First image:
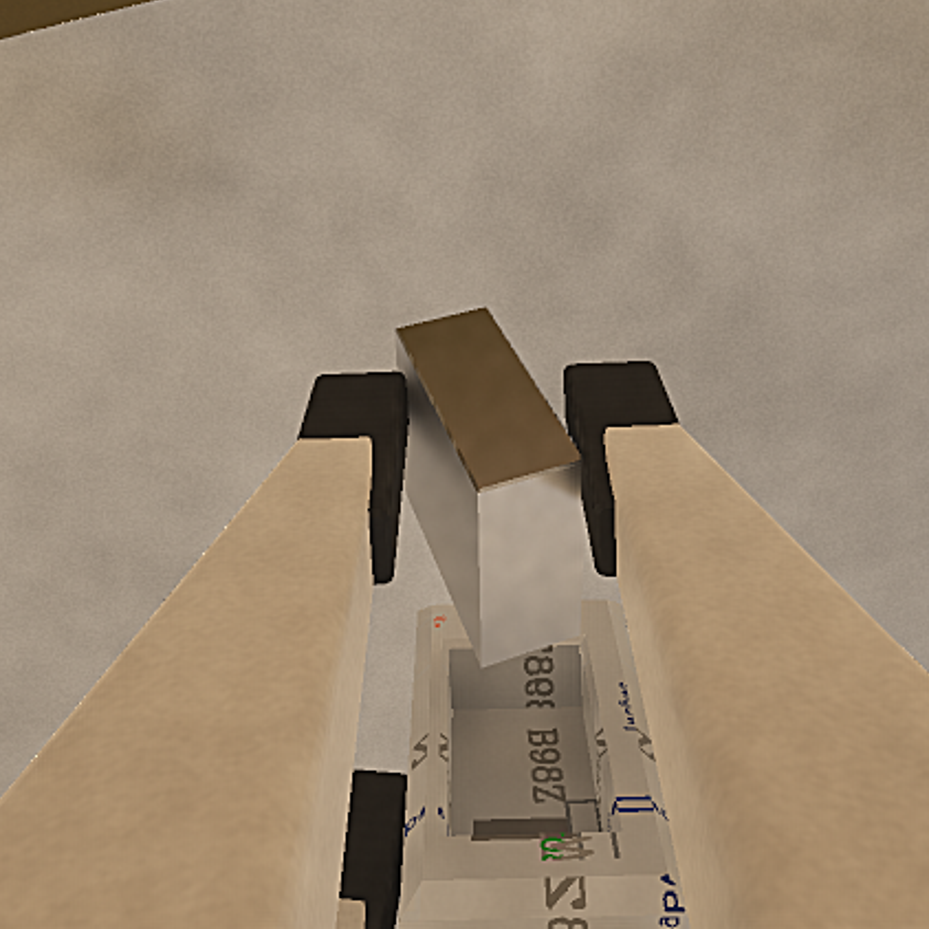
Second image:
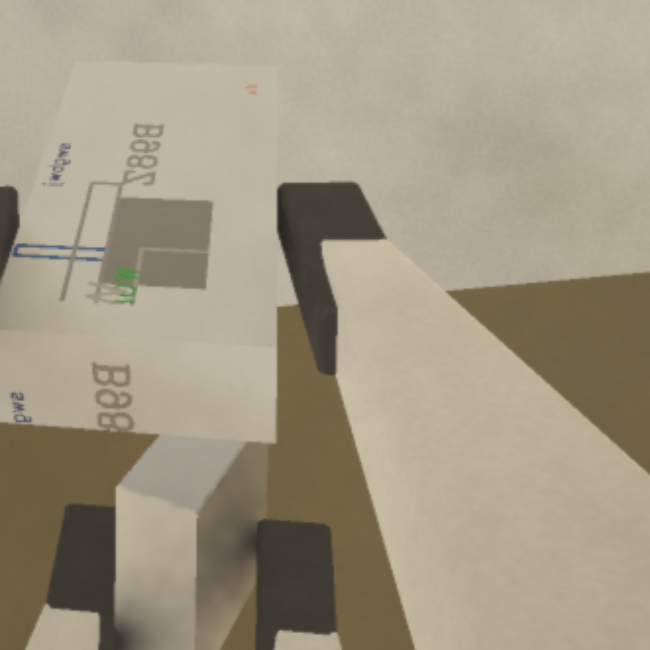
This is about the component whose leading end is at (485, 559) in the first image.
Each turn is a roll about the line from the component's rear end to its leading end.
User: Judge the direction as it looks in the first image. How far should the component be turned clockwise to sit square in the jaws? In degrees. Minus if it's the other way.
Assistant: 19
